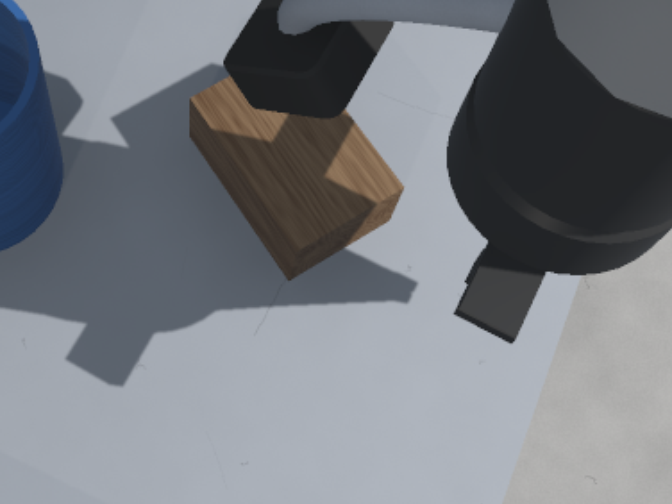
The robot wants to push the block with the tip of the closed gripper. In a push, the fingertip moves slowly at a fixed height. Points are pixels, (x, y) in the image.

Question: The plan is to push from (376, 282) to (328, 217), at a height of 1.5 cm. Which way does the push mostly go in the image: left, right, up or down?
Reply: up

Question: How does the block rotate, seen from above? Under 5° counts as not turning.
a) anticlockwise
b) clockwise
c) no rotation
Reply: c
